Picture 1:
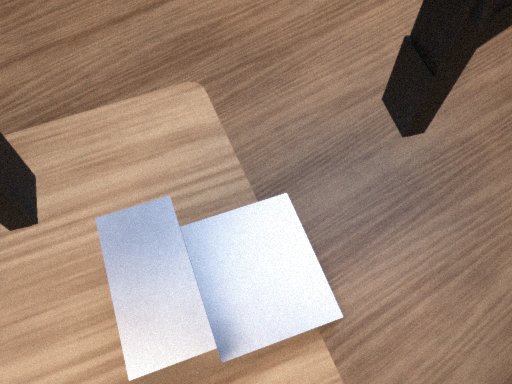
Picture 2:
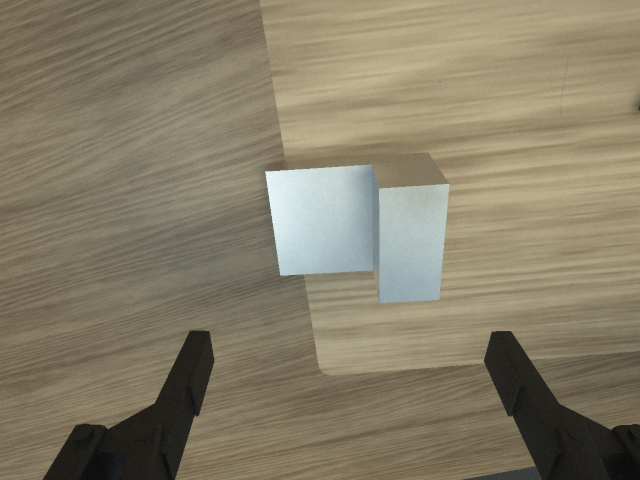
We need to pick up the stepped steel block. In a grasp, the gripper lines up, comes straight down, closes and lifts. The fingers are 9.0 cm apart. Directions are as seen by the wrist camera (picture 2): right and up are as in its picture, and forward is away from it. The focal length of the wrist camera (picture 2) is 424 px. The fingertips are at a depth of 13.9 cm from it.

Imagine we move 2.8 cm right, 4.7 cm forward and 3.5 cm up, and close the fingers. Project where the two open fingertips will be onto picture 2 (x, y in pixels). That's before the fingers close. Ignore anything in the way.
(303, 240) and (508, 240)

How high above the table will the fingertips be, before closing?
3.2 cm

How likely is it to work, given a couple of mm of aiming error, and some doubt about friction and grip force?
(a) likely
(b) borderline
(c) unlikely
a

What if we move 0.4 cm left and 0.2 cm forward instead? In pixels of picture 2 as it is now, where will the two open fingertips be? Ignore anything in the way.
(201, 344) and (471, 344)

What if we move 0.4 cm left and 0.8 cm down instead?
(200, 371) and (476, 372)

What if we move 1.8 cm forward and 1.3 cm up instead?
(224, 297) and (467, 298)

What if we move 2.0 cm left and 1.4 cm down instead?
(152, 390) and (427, 390)
